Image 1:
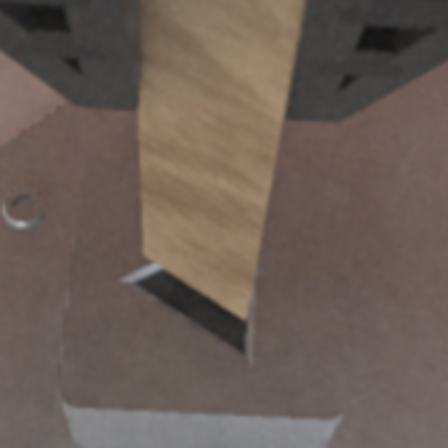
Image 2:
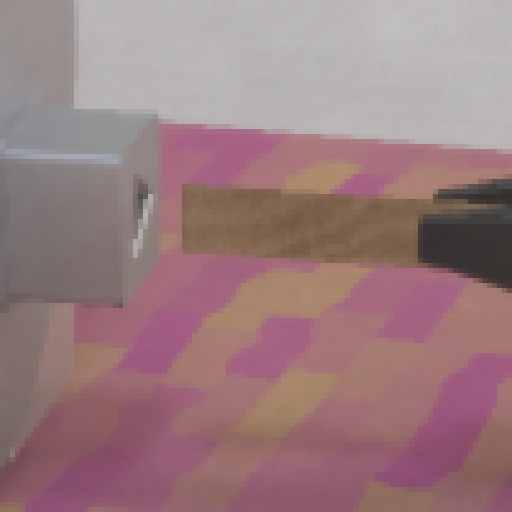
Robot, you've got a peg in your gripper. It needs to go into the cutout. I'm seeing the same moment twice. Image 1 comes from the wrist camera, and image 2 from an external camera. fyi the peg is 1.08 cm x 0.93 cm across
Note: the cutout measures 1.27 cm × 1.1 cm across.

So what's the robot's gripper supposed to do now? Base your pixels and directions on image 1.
It's lined up and straight, so guide it straight in.
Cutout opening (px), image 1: x=210, y=284
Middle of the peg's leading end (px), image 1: x=213, y=260
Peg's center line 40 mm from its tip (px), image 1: x=233, y=53
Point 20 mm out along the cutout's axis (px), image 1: x=217, y=209
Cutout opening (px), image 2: x=140, y=209
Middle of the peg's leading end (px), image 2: x=185, y=212
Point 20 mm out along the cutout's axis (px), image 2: x=269, y=216
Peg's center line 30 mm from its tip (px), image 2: x=379, y=225
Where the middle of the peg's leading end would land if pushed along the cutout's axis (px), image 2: x=140, y=209
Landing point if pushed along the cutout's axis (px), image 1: x=211, y=284
